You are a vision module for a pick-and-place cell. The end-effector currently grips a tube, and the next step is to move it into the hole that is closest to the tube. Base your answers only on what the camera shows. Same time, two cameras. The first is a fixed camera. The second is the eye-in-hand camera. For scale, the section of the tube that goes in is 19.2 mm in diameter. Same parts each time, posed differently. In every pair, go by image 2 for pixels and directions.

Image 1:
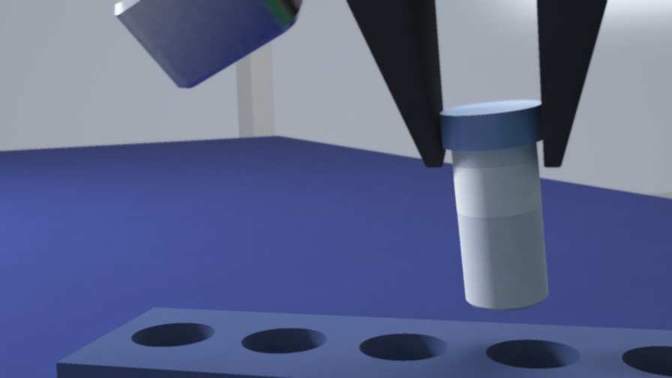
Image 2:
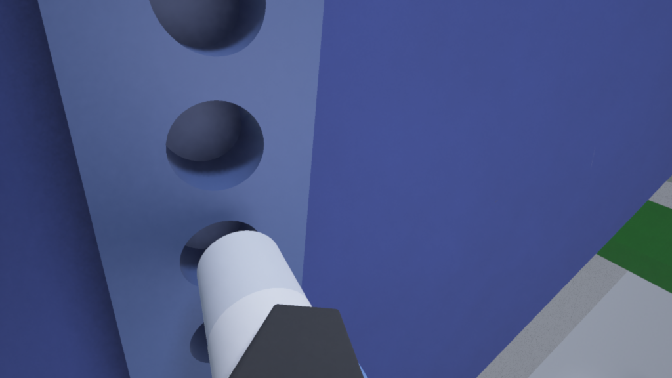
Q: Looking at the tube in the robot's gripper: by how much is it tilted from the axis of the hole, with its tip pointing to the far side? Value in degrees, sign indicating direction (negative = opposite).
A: 5

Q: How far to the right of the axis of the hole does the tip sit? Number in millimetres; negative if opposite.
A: 3

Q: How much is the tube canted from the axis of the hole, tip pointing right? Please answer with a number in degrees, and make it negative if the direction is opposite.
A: 3

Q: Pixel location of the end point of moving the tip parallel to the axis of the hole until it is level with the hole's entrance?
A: (226, 236)

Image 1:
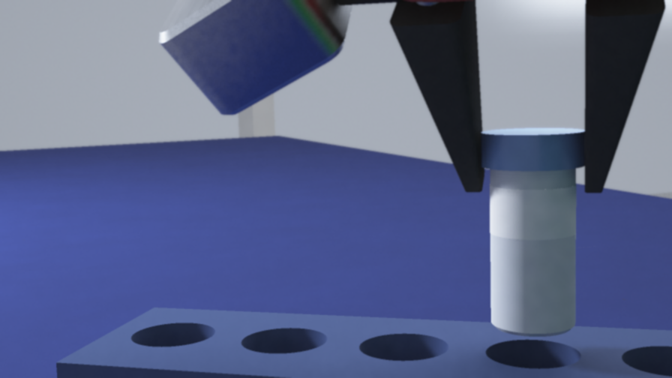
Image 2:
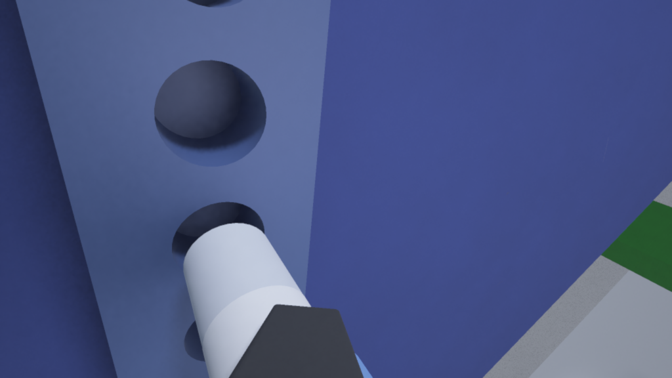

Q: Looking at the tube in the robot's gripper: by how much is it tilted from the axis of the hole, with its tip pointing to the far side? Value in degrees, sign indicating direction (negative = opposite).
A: 0

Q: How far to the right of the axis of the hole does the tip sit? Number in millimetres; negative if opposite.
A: 0

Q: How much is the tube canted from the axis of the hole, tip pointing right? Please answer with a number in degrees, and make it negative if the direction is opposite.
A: 0

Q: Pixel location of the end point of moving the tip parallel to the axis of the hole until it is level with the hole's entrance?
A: (221, 241)

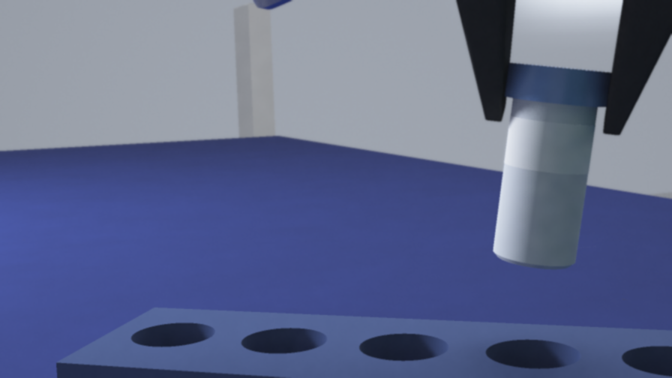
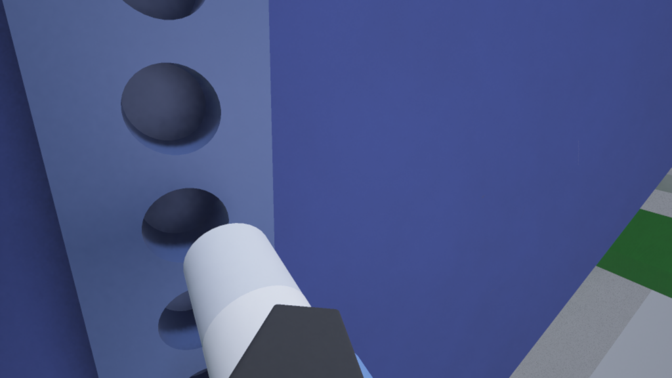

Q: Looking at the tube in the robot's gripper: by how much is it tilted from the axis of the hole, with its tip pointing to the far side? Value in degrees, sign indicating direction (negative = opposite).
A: -7

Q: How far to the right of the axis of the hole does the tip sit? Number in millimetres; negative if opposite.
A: 5

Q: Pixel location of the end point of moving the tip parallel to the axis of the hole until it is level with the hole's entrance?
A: (209, 222)

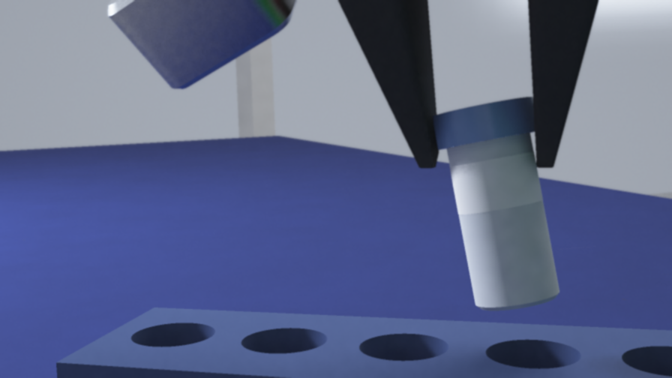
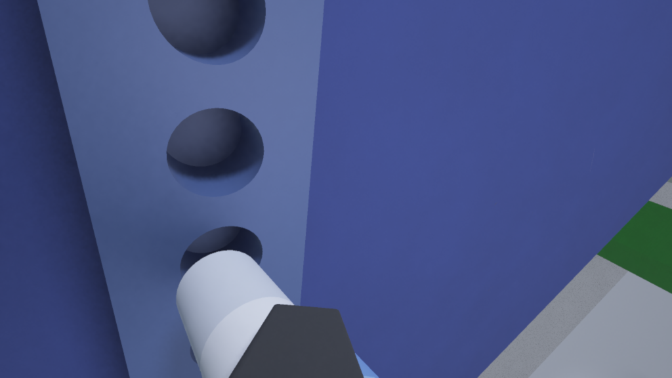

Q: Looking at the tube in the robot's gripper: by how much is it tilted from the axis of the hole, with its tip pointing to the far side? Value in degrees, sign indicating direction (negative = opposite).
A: 9

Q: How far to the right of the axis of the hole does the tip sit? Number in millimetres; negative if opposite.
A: -3

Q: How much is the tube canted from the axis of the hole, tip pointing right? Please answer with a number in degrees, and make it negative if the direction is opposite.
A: -6

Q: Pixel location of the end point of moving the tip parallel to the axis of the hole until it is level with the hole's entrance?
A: (208, 254)

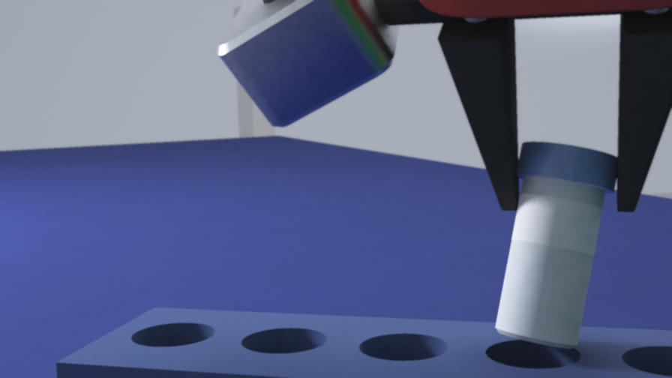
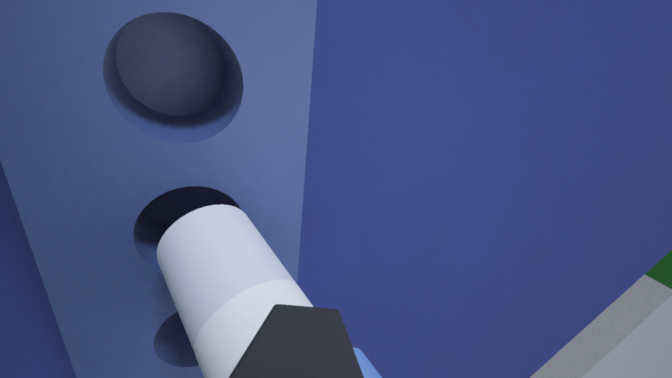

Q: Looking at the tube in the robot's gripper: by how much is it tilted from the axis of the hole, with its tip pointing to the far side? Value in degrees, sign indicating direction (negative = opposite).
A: -11

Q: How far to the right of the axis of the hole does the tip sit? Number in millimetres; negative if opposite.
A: 2

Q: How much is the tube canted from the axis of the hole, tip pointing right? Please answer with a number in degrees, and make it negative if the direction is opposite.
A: -12

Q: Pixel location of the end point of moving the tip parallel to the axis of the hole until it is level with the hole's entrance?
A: (204, 232)

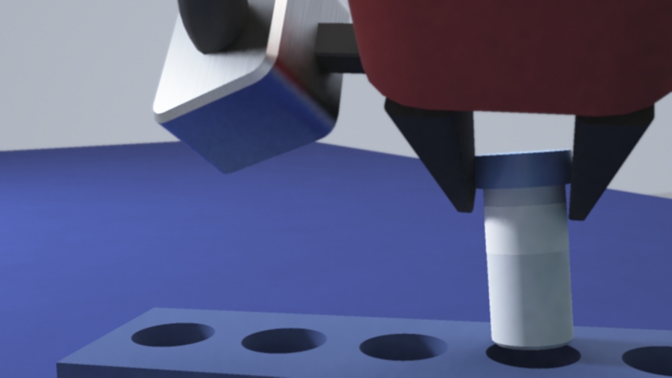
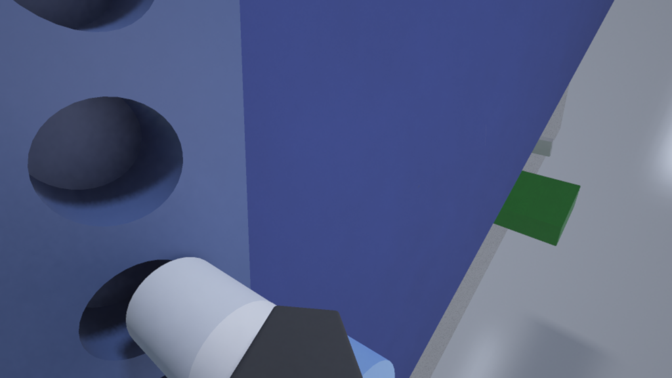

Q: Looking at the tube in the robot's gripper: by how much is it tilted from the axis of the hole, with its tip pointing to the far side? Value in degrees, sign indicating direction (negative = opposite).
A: 2

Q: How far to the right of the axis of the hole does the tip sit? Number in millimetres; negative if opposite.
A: 5

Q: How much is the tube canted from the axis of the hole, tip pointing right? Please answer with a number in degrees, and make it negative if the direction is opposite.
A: -5

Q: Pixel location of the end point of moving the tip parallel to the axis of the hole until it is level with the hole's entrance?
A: (171, 296)
